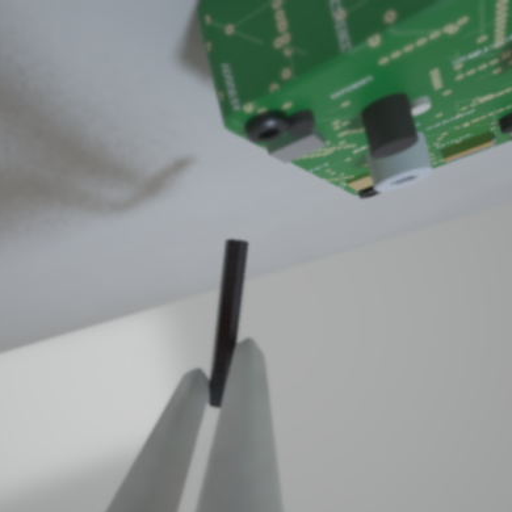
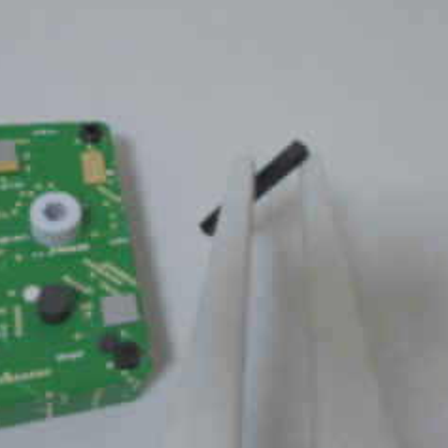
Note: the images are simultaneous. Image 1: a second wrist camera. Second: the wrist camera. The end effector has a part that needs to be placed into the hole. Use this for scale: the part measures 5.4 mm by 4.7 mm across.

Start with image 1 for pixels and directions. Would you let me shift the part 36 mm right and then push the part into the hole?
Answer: No. Swing the part's rear end 21.5 deg right, pivoting on its tip. Twist it 16.0 deg counterclockwise, as seen from its rear end. Then make that move, and push it straight in.
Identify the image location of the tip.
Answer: [237, 240]
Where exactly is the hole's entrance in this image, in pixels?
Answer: [403, 181]
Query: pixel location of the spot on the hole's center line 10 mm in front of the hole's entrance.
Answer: [414, 229]
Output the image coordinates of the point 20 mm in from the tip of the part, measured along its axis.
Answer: [226, 329]
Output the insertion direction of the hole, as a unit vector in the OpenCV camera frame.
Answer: [-0.24, -0.97, -0.01]
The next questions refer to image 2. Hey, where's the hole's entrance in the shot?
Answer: [55, 210]
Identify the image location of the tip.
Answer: [207, 228]
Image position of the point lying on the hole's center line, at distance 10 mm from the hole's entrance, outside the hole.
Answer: [55, 187]
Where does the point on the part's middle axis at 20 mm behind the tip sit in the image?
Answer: [253, 189]
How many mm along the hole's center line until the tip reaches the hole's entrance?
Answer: 2 mm
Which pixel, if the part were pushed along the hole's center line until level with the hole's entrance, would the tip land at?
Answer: [206, 232]
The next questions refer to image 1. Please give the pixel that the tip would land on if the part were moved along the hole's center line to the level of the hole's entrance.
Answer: [235, 231]
